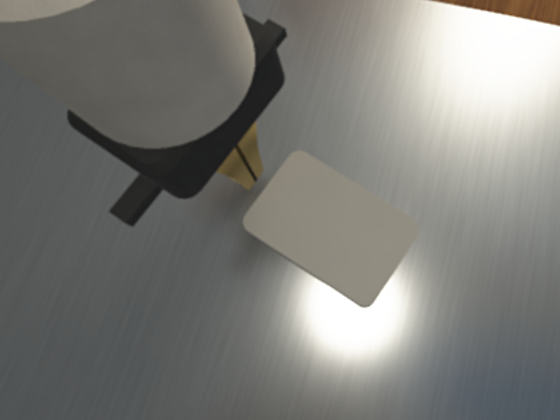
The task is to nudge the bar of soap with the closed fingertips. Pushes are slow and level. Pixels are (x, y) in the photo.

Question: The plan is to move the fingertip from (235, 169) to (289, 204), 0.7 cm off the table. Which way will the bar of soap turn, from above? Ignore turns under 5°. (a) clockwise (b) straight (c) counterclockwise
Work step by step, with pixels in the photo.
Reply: In the photo, it goes mostly right.
The center of mass is at (332, 230).
The push's line passes through the center of mass.
Pushing right, through the center of mass, slides it with almost no turn.
Answer: b
